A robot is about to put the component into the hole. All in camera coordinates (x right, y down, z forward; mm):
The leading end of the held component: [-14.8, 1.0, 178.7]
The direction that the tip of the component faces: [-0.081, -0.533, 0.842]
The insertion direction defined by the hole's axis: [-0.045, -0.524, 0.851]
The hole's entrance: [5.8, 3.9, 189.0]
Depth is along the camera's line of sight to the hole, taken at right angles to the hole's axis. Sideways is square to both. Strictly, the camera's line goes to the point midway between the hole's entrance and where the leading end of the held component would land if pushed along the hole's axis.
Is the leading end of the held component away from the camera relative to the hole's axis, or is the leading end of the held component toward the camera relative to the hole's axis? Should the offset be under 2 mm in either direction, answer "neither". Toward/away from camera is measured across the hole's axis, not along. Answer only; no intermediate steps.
toward

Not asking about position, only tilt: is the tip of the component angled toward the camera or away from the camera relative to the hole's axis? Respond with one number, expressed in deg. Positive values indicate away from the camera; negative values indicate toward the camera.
-1

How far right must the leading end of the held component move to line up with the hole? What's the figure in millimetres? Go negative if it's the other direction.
21

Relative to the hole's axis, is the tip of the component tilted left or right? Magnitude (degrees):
left, 2°
